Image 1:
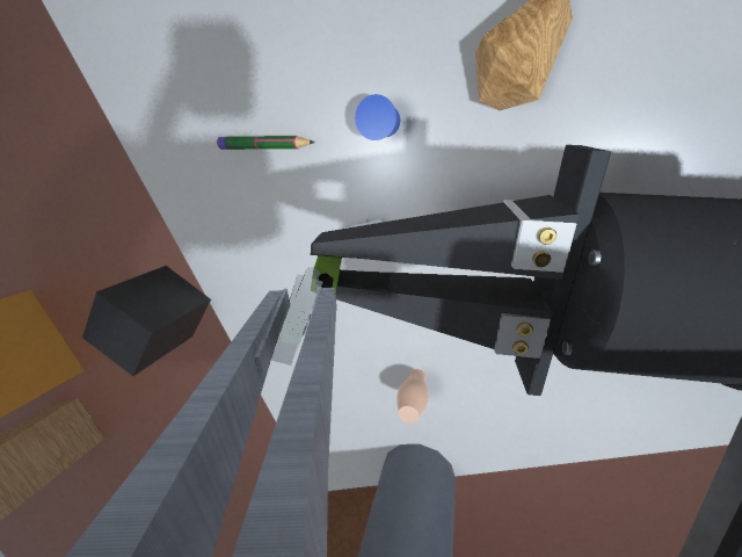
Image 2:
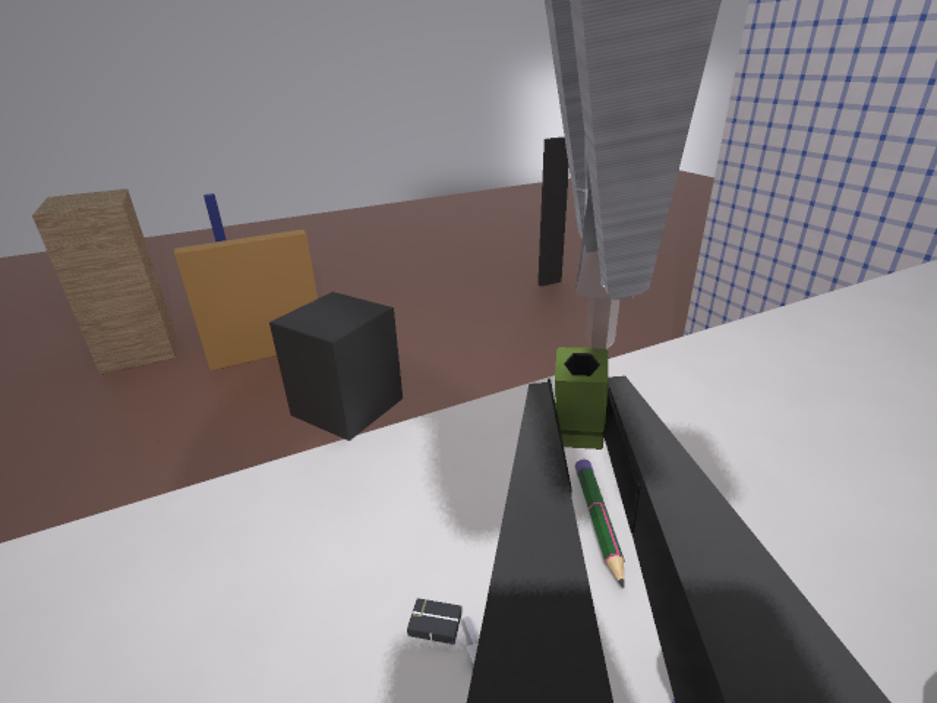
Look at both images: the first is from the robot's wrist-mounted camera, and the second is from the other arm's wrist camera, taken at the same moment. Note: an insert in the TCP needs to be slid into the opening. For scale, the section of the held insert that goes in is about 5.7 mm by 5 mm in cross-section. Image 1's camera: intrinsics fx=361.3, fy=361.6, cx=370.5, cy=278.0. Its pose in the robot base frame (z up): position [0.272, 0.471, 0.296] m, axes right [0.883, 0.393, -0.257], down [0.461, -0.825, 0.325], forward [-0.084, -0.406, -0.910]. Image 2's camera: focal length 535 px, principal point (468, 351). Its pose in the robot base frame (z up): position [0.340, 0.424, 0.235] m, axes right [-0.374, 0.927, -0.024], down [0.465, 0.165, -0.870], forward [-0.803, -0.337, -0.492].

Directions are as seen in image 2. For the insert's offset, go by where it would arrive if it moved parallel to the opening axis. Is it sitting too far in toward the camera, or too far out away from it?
Too far out away from it

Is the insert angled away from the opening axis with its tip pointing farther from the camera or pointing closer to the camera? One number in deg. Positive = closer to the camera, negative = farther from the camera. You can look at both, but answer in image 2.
0

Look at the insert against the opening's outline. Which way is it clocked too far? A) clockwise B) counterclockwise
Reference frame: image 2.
A

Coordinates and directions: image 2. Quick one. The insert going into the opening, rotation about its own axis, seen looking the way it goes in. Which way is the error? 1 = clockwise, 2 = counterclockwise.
1

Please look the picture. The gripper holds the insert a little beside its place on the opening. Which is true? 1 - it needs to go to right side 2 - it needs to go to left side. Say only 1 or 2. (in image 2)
2
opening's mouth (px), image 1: (324, 281)
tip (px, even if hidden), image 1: (312, 272)
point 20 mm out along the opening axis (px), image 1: (317, 309)
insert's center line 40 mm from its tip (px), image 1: (290, 334)
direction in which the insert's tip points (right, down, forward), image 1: [0.00, -0.41, 0.91]
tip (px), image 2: (599, 342)
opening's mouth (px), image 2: (581, 364)
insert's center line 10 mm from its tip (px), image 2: (603, 304)
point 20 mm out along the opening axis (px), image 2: (584, 285)
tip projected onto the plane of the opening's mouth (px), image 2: (599, 348)
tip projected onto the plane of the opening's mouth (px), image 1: (313, 270)
